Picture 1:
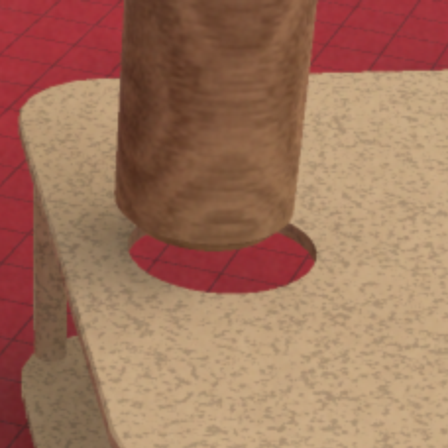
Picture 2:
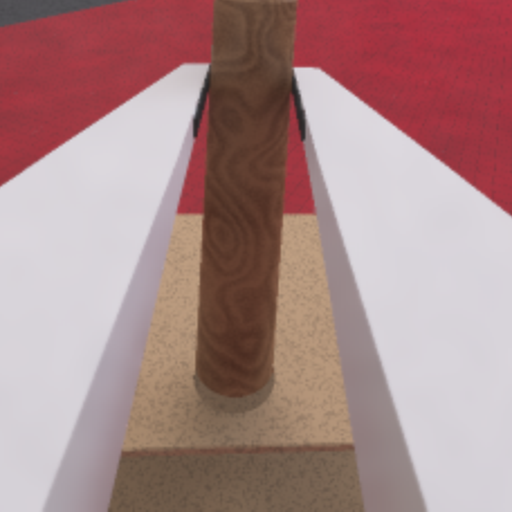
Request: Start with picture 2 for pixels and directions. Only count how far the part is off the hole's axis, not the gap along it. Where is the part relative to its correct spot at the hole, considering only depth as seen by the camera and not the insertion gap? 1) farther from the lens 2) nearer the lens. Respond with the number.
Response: 2
